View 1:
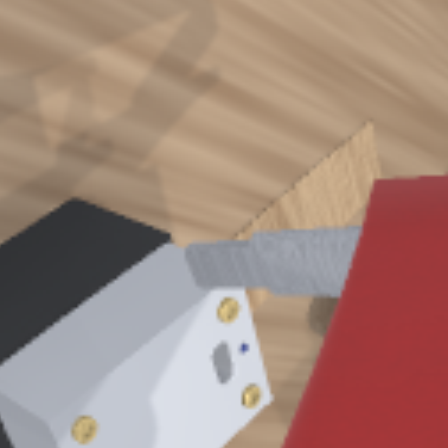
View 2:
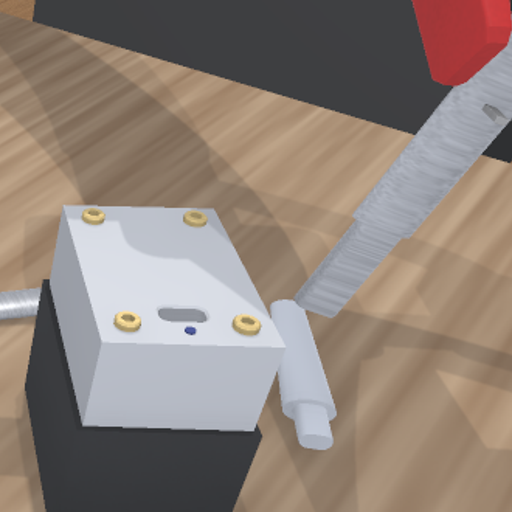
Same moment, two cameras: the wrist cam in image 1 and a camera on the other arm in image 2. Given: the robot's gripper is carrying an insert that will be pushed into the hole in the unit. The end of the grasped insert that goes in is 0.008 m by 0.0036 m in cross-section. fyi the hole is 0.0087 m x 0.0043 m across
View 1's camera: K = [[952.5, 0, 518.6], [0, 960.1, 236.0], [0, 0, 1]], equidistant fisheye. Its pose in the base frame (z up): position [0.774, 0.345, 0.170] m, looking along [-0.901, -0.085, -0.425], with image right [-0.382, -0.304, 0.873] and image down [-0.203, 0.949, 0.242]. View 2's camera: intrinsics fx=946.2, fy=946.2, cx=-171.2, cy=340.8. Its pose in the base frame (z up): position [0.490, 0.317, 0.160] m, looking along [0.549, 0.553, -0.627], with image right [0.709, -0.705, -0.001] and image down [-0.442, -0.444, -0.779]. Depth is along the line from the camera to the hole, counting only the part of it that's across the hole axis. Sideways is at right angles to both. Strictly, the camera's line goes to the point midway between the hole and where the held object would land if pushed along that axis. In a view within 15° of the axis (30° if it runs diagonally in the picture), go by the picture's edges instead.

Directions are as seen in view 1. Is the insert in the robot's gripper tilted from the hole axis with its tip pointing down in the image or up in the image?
Down
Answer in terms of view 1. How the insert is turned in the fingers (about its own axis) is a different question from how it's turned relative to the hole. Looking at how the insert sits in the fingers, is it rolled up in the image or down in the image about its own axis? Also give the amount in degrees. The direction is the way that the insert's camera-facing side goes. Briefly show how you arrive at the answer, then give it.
Across its tip, its midline runs from (188, 245) to (204, 284)
Square in the fingers, that would run from (188, 245) to (205, 284)
So it's rolled about 1° up in the image
Answer: Up, 1°
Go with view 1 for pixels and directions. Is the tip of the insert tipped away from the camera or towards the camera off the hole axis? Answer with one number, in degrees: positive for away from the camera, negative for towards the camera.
13
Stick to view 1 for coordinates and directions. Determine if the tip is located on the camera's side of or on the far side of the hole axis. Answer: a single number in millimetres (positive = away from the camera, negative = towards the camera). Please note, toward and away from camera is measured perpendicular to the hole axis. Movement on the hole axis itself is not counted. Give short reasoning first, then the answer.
View 1: tip at (196, 264), hole at (224, 363)
View 2: tip at (313, 307), hole at (183, 313)
Let g be the gap along the axis, d the offset away from view 1's camera, and s the offset downward in view 1
s ≈ -14.5 mm
In view 1 it looks -11.4 mm out along the axis: 0.77 g + 0.63 d + 0.03 s = -11.4
In view 2 it looks 6.8 mm out along the axis: 0.82 g - 0.5 d + 0.26 s = 6.8
Solving: g = 1.3 mm, d = -19.0 mm
Answer: -19.0
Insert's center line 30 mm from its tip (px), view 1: (314, 263)
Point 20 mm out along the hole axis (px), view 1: (304, 399)
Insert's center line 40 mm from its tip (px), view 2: (469, 118)
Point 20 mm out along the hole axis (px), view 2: (210, 220)
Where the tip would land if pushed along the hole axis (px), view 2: (311, 313)
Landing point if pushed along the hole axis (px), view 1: (191, 262)
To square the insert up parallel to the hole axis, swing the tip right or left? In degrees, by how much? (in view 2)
Right, 16°
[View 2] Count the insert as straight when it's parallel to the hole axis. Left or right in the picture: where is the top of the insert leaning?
Right
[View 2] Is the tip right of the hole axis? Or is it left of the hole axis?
Right
